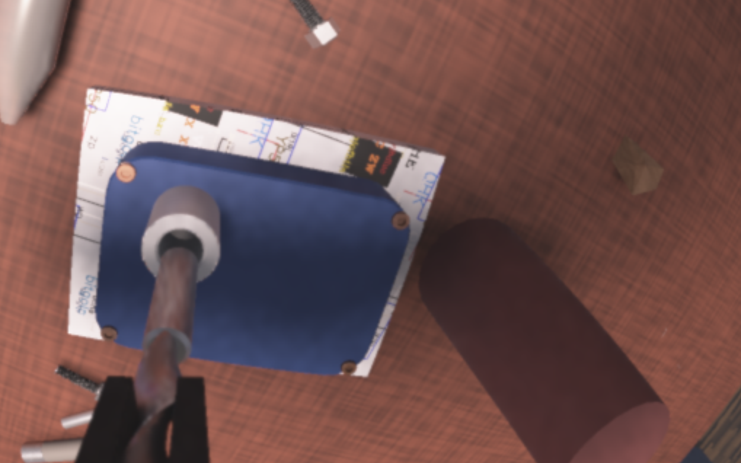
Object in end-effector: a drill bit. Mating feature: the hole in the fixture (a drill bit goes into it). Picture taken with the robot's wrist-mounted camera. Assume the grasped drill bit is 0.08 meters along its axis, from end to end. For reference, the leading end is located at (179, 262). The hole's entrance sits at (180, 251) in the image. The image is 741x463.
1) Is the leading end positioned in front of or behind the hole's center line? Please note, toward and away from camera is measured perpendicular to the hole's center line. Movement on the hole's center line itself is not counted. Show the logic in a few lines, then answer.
Leading end at (179, 262), hole at (180, 251)
Gap along the axis ≈ 3.0 mm
Pushed straight in, it lands at (180, 257)
Its miss has a component of 5.8 px away from the viewer
Scale that way ≈ 3.59 px/mm
Offset = 5.8 / 3.59 = 1.6 mm
=> Behind

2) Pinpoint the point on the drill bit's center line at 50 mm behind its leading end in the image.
(158, 401)

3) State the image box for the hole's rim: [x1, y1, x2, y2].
[157, 230, 203, 271]

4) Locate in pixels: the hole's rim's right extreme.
(203, 255)
